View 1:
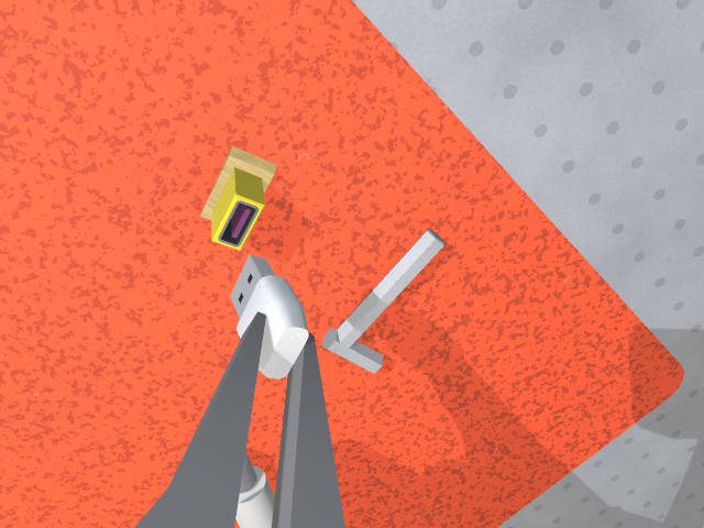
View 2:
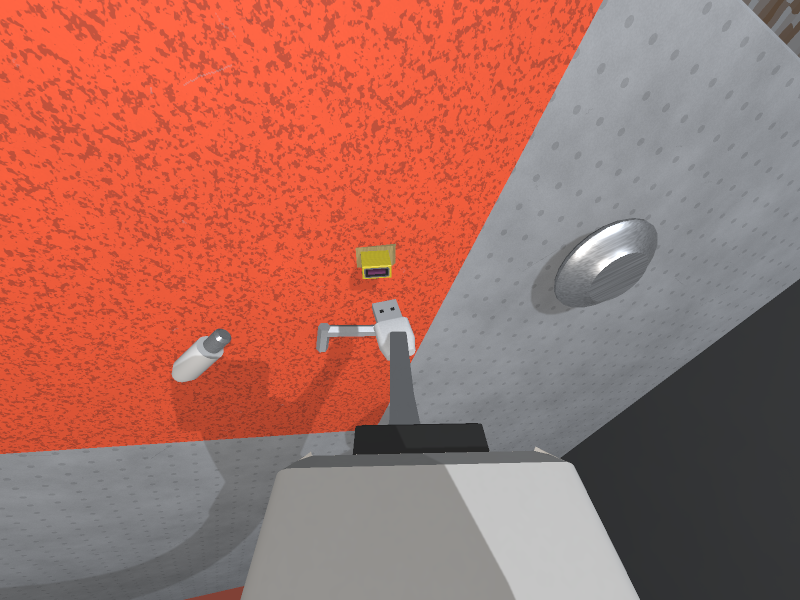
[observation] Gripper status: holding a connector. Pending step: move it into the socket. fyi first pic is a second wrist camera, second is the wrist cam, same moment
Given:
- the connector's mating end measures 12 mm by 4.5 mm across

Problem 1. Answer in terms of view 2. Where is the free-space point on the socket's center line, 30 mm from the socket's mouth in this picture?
(382, 310)
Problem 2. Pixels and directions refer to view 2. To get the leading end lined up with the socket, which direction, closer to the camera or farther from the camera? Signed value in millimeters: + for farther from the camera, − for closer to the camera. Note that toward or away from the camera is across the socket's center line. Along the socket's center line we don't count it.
-1.3
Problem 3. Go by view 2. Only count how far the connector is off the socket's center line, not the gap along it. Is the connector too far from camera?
Yes
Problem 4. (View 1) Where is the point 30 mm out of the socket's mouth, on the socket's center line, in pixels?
(242, 294)
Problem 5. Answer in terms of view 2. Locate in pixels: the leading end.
(383, 303)
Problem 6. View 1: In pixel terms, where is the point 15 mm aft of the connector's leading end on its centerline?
(266, 313)
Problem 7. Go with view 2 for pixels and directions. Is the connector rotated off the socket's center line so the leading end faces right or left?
Left
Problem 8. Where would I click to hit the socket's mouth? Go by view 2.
(377, 272)
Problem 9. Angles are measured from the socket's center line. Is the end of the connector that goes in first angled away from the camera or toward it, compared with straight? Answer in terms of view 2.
toward
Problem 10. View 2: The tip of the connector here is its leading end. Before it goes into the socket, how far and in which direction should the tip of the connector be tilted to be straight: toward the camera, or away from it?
11.0° away from the camera
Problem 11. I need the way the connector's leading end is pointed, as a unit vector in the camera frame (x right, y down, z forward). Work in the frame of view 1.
[-0.39, -0.51, 0.77]
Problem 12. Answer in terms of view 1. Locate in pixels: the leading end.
(247, 277)
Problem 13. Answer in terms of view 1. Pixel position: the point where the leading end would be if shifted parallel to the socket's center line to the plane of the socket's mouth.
(244, 222)
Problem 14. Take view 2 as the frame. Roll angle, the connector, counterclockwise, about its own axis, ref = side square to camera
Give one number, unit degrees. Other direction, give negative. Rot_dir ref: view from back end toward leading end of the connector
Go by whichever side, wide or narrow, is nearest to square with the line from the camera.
-12.8
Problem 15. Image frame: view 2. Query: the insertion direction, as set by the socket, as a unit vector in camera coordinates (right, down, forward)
[-0.15, -0.66, 0.74]
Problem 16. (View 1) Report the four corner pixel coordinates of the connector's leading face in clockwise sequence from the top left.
(249, 253), (266, 258), (246, 300), (229, 296)
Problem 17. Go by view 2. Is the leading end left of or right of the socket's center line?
Right
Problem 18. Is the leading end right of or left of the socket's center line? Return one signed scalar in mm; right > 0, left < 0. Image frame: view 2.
1.0
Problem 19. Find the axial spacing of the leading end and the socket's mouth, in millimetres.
24.2
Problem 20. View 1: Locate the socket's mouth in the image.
(238, 224)
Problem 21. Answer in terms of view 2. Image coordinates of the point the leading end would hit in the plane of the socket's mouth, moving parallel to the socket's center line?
(379, 274)
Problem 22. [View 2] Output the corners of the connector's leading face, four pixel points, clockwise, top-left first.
(371, 303), (395, 298), (395, 304), (371, 308)
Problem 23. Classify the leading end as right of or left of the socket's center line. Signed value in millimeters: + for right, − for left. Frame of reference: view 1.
1.5
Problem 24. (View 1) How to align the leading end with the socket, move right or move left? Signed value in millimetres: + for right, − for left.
-1.5
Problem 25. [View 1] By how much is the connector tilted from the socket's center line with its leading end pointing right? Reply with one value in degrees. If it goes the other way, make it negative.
-13.0
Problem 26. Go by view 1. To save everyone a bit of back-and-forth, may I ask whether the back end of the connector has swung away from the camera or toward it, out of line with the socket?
Toward
